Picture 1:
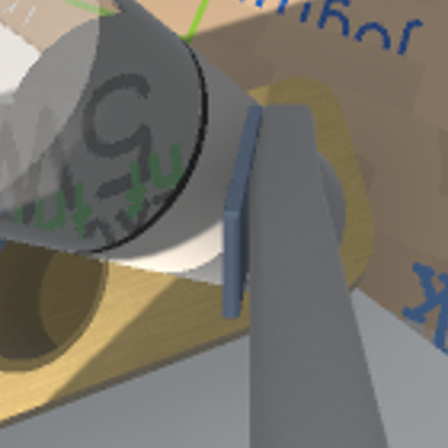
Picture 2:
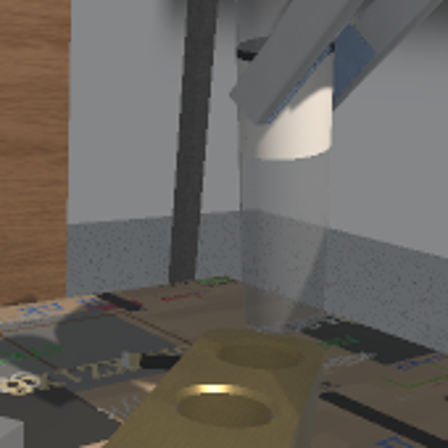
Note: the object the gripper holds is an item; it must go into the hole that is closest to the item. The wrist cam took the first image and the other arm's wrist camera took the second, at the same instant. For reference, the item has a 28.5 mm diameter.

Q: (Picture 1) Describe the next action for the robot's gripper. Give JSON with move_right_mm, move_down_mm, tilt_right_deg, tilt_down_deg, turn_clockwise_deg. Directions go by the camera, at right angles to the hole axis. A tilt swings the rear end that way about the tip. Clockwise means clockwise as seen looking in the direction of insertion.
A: {"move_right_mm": -6.7, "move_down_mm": -4.9, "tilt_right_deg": 12, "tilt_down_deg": 1, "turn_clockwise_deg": 0}
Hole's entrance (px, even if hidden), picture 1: (259, 197)
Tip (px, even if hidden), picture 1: (283, 215)
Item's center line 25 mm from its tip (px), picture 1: (247, 197)
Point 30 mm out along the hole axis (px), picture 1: (246, 178)
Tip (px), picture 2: (283, 315)
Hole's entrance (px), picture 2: (257, 352)
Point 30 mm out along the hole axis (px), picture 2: (267, 270)
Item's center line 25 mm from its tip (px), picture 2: (283, 249)
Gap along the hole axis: 13 mm
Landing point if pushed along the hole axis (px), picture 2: (278, 351)
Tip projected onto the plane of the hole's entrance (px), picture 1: (286, 222)
